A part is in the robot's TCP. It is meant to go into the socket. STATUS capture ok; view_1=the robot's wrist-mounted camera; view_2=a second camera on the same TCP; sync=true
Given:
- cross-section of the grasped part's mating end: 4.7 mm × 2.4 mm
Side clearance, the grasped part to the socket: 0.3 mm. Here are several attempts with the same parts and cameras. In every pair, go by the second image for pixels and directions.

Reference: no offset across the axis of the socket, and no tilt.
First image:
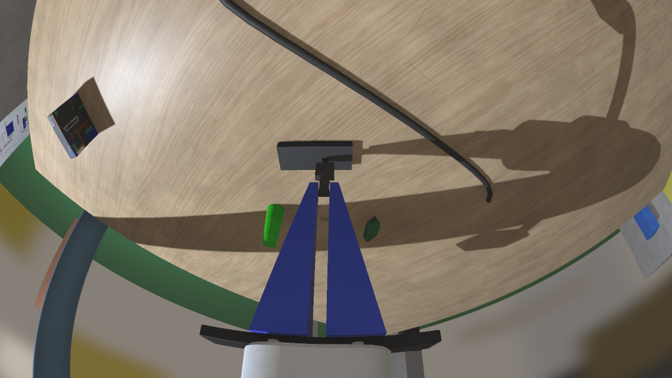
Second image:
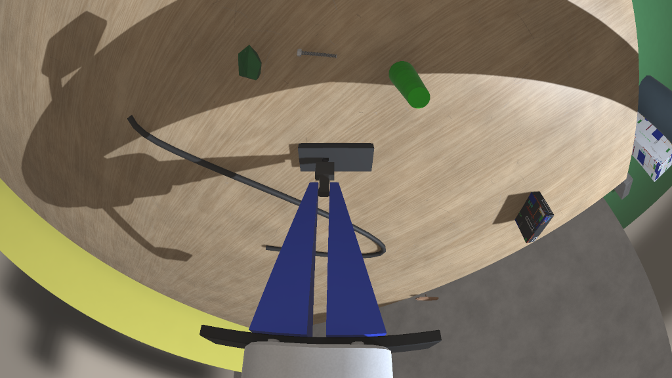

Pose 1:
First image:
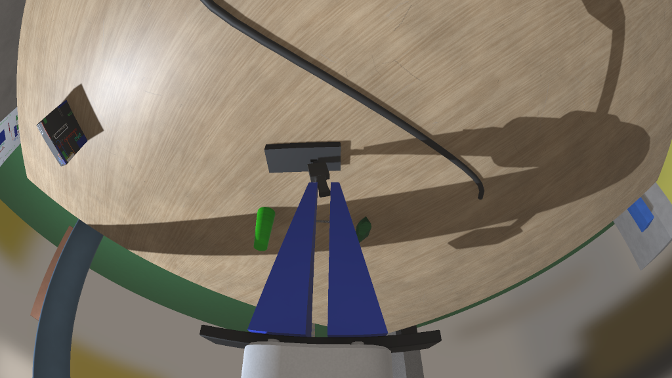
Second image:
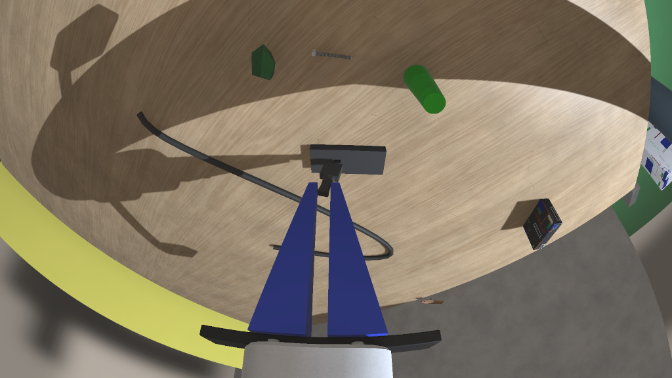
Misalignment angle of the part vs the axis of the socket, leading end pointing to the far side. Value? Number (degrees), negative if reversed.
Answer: 0
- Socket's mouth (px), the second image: (337, 161)
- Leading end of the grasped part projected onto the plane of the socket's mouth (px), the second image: (335, 161)

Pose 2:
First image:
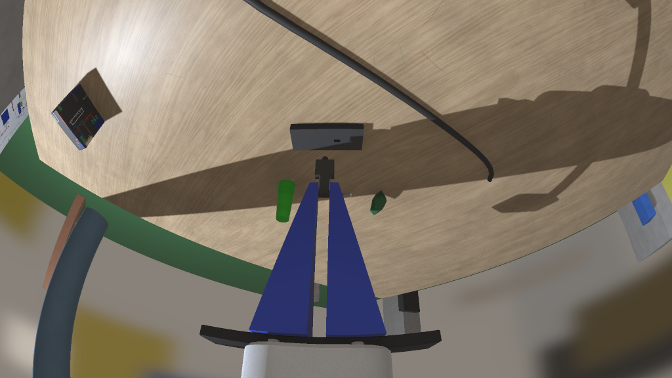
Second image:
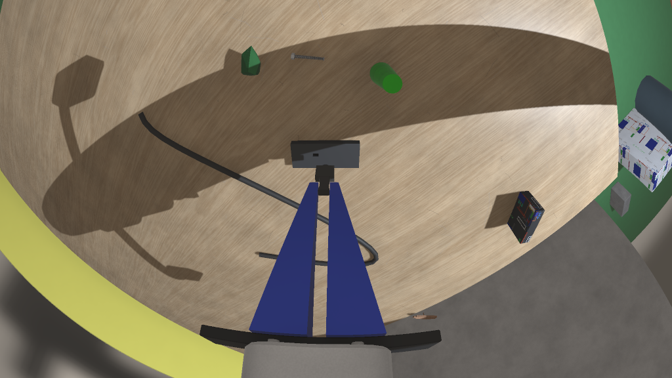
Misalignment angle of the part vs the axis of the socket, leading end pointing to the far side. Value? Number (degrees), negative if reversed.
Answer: -1
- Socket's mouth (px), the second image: (315, 155)
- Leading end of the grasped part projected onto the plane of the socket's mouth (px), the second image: (326, 154)

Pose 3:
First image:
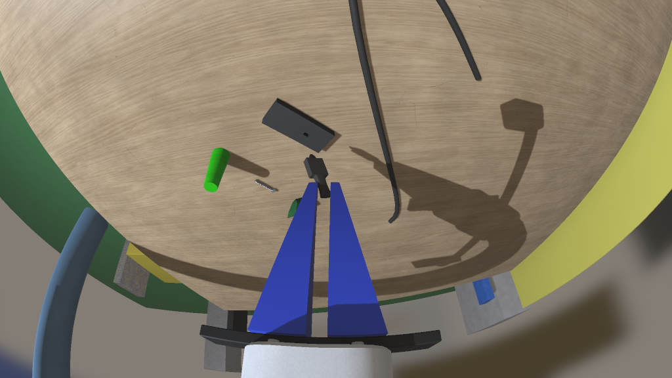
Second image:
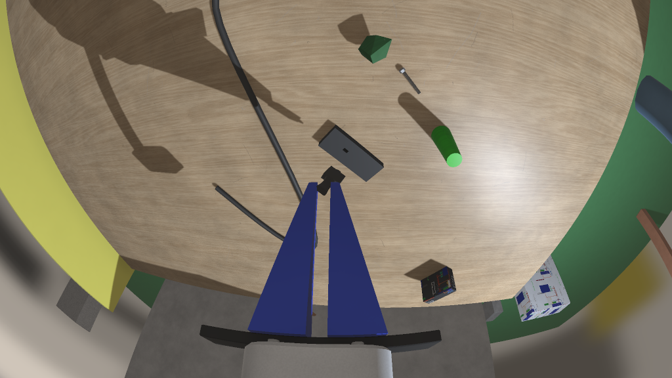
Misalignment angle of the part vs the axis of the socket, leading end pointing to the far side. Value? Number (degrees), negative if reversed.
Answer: 12
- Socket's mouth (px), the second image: (345, 150)
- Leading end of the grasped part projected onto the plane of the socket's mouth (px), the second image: (341, 152)
